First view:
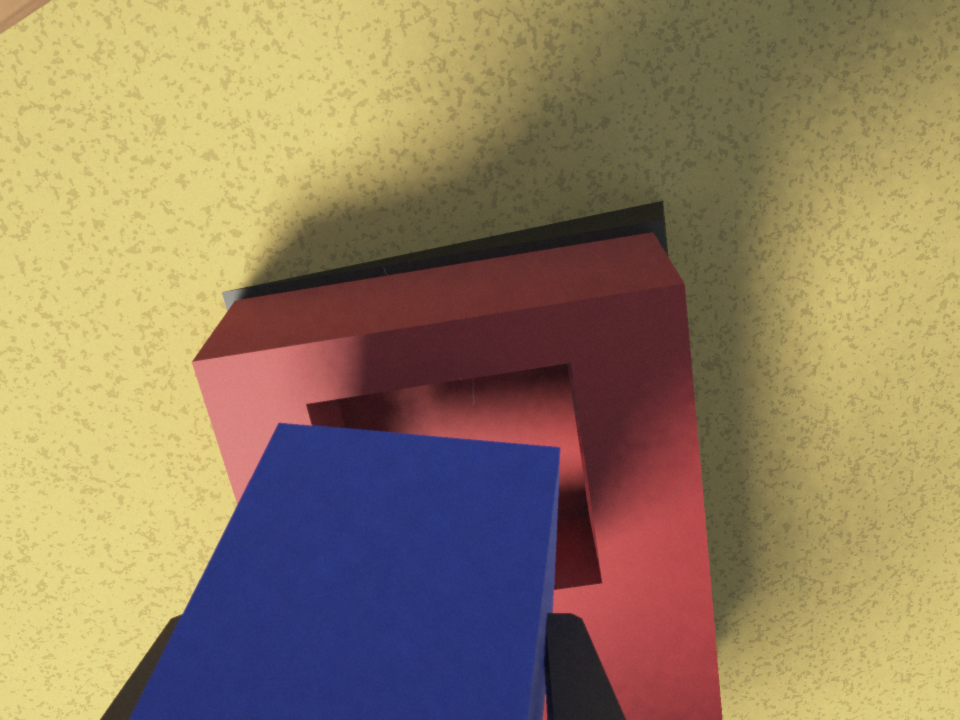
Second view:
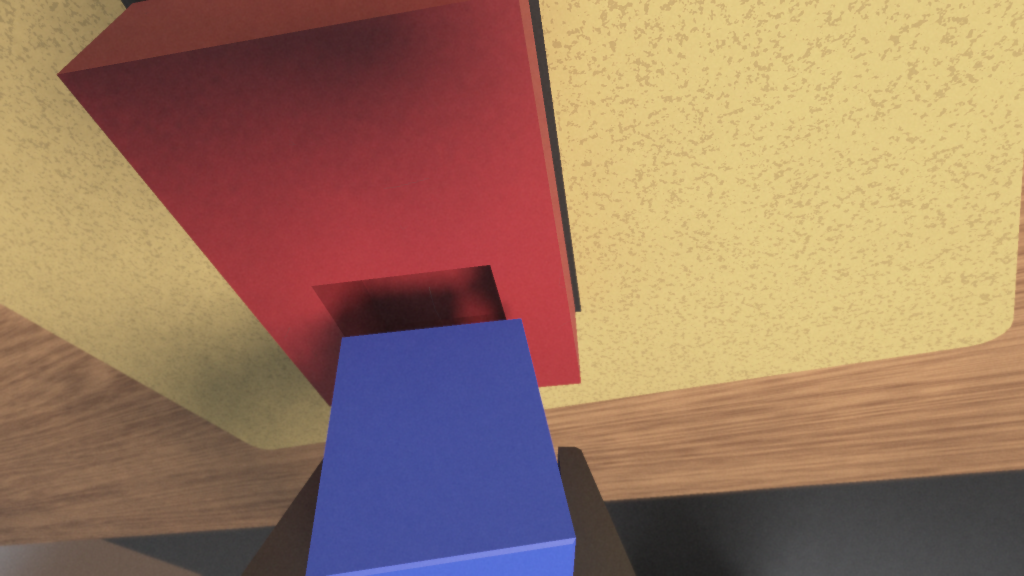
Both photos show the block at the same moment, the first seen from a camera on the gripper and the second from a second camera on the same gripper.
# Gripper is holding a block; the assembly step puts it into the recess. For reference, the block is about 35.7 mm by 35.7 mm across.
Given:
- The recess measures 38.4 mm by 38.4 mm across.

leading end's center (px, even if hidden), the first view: [424, 531]
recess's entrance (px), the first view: [460, 497]
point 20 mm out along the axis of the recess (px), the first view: [457, 579]
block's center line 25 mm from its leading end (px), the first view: [382, 692]
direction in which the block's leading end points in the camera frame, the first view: [0.15, -0.59, 0.80]
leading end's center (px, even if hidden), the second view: [441, 389]
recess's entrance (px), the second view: [425, 331]
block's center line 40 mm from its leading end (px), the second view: [451, 564]
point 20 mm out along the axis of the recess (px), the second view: [415, 408]
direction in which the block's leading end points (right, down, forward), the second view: [-0.15, -0.58, 0.80]
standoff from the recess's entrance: 13.6 mm
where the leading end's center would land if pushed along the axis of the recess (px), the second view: [446, 339]
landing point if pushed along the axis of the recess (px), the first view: [429, 480]

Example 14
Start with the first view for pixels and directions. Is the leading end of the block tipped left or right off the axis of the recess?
right

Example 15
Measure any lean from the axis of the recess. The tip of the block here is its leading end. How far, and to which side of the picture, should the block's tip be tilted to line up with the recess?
8° to the left

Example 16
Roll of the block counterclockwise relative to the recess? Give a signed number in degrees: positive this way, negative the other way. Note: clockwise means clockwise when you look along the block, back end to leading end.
-10

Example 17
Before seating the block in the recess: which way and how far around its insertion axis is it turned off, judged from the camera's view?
clockwise 10°

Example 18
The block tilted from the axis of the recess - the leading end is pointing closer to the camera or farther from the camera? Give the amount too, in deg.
closer, 13°

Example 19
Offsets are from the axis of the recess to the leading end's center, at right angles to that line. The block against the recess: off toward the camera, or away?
toward the camera

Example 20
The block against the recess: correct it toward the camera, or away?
away

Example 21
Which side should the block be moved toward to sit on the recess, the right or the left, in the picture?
right

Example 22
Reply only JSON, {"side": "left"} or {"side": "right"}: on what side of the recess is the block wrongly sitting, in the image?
{"side": "left"}
